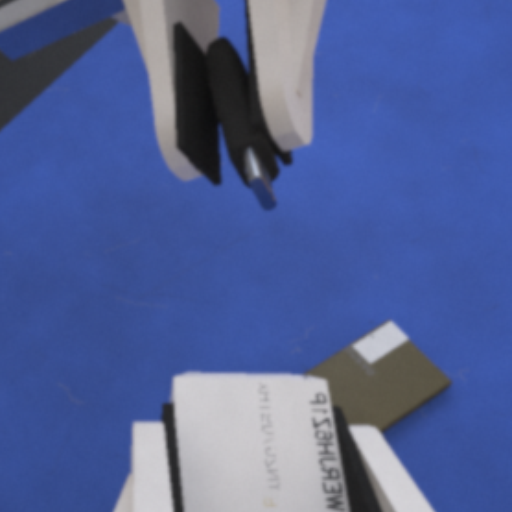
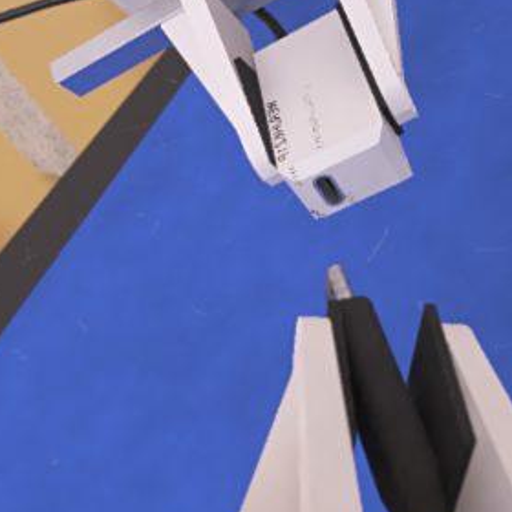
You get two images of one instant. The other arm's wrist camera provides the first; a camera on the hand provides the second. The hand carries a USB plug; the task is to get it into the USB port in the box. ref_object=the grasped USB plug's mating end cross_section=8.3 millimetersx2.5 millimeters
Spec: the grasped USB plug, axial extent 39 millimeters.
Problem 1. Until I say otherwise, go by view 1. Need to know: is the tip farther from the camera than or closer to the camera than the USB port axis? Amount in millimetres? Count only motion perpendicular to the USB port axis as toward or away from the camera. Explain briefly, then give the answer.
View 1: tip at [263, 194], USB port at [267, 395]
View 2: tip at [332, 281], USB port at [329, 190]
Let g be the gap along the axis, d the offset away from view 1's camera, and s the offset to the right in view 1
s ≈ 3.3 mm
In view 1 it looks 31.8 mm out along the axis: 0.86 g - 0.52 d + 0.01 s = 31.8
In view 2 it looks 13.6 mm out along the axis: 0.74 g + 0.67 d - 0.01 s = 13.6
Solving: g = 29.5 mm, d = -12.3 mm
Final answer: 12.3 mm closer

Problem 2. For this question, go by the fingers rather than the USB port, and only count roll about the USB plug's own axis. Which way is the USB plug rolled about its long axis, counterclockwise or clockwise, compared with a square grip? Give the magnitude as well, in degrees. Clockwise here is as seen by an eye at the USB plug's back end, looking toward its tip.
1° counterclockwise

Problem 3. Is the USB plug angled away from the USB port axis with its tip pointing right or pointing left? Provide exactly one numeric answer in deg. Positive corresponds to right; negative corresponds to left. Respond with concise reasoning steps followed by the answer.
Tip at [263, 194]
30 mm back along its center line: [231, 82]
If it were straight, that would be at [247, 79]
The difference has a component of 16.4 px left
At about 5.58 px/mm, that's 16.4 / 5.58 = 2.9 mm
Its back end leans asin(2.9 / 30) = 6° that way, so its tip points right
Final answer: 6

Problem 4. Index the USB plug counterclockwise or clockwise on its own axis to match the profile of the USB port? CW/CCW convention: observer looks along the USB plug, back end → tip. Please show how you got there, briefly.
Across its tip, its midline runs from [256, 197] to [270, 191]
Matched to the USB port, that would run from [255, 194] to [271, 194]
So it's rolled about 31° clockwise
Final answer: Counterclockwise

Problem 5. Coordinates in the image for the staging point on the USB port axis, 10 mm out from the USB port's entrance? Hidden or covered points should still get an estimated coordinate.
[261, 341]

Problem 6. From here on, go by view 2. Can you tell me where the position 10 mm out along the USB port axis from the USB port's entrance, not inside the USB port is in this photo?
[339, 229]

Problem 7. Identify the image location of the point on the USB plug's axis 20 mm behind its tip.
[375, 394]

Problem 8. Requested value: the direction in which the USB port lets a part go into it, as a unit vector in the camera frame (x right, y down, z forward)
[-0.15, -0.76, 0.63]

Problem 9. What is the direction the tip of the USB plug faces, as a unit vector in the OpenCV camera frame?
[-0.24, -0.73, 0.64]

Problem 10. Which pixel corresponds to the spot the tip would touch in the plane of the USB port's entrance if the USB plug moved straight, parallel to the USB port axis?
[299, 150]

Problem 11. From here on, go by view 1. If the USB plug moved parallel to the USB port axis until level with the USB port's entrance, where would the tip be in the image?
[285, 345]
